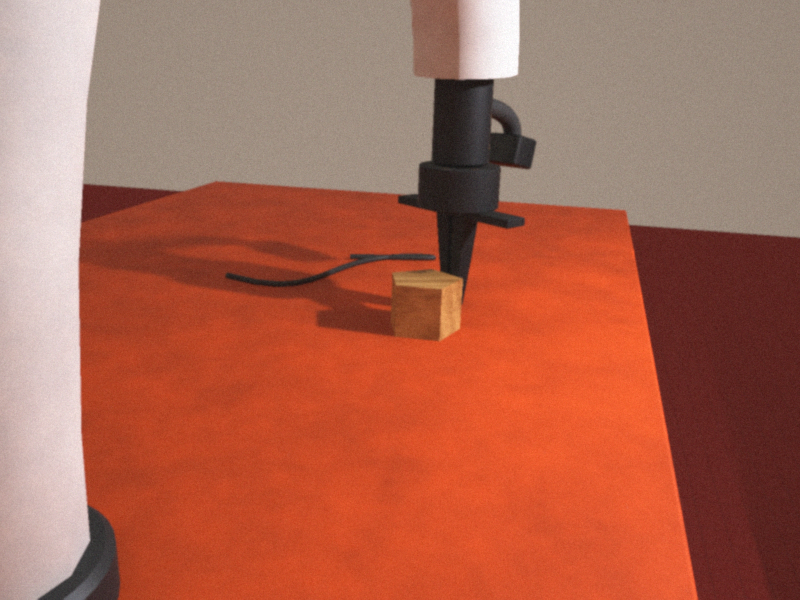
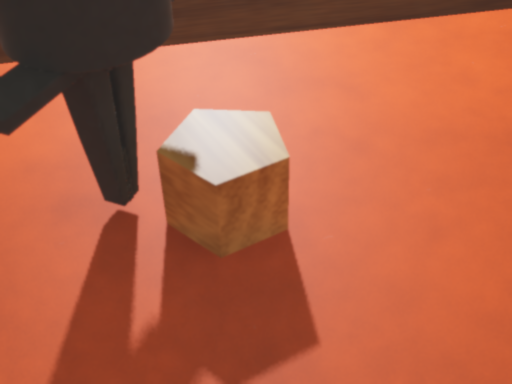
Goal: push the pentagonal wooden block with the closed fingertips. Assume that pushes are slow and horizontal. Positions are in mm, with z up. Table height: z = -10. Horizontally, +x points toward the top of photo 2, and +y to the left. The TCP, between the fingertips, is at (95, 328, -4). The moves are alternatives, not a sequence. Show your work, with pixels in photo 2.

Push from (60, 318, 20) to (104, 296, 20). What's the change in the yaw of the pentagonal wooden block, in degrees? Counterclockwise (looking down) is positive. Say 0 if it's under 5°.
Center of mass: (227, 178)
Path: (123, 207) to (195, 136)
Looking along the push, its line passes 18 mm left of the center of mass.
Pushing on the left turns it clockwise.
Answer: -46

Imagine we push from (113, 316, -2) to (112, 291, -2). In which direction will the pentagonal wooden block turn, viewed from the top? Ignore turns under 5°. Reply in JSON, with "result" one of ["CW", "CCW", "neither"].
Center of mass: (227, 178)
Path: (154, 165) to (212, 166)
Looking along the push, its line passes 21 mm left of the center of mass.
Pushing on the left turns it clockwise.
Answer: {"result": "CW"}
